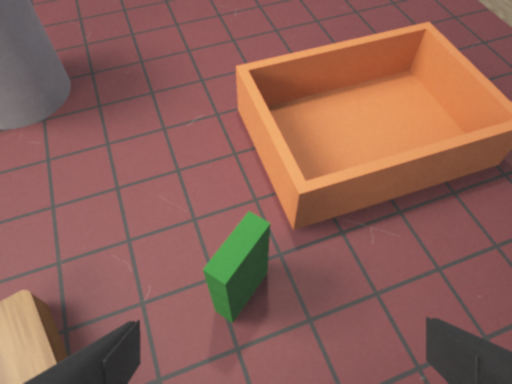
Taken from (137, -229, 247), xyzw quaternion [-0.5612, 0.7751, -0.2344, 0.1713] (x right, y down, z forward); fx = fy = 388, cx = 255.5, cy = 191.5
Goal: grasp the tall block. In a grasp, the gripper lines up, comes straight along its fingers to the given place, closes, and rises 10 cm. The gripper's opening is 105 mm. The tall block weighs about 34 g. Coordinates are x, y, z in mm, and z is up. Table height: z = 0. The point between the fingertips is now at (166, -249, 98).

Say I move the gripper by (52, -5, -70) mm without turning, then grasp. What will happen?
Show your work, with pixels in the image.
Open fingertips: (164, 279) and (341, 277)
Their height above the table: 28 mm
Way in: clear.
The fingers overlap it by 43 mm from their tips.
Width at the pads: 21 mm
Once gripped, the pads press on it head-on.
Weight: about 34 g
Center of mass: (240, 271)
The pads can hold that.
Answer: It's held firmly, and lifts cleanly.
